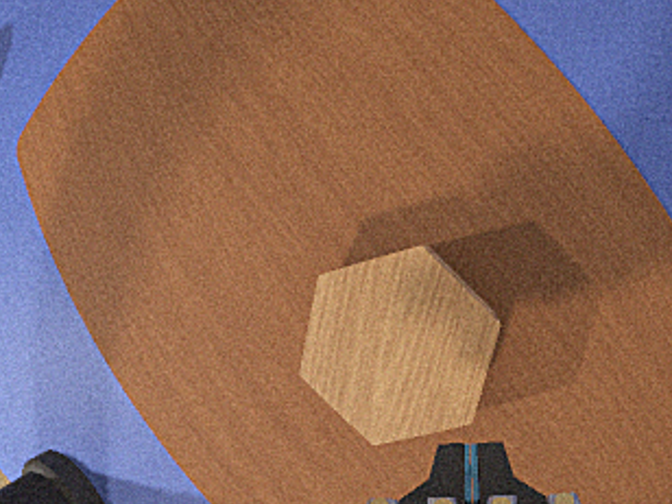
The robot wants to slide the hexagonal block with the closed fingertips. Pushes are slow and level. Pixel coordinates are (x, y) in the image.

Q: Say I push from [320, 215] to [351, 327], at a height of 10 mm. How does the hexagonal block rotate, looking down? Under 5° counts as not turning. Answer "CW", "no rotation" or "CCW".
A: CCW
